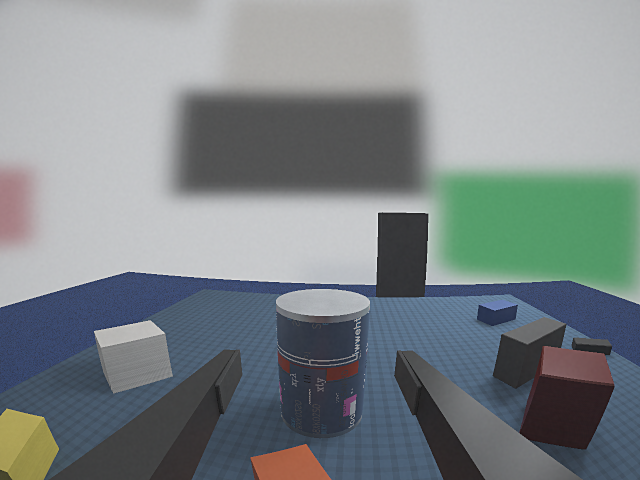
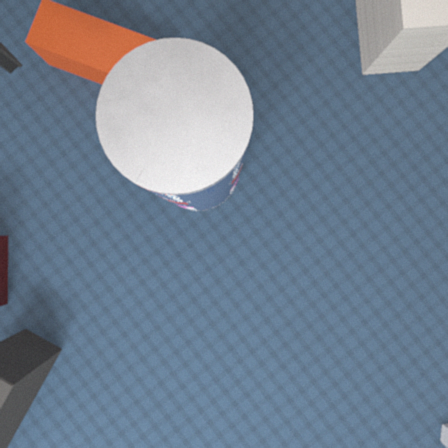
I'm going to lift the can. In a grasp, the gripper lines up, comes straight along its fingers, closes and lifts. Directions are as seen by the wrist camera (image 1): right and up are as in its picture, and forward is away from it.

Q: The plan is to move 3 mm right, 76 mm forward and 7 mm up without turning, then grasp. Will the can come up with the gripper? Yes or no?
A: Yes

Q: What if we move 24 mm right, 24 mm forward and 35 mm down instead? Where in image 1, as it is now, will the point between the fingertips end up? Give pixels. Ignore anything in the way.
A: (355, 398)

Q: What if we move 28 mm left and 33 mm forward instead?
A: (274, 343)

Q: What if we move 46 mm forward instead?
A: (318, 337)

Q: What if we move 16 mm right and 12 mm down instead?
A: (347, 384)

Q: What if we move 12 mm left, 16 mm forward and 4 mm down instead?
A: (297, 360)

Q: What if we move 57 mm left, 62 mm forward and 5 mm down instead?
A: (241, 335)

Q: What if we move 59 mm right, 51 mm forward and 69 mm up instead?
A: (405, 234)

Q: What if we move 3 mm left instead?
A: (312, 365)
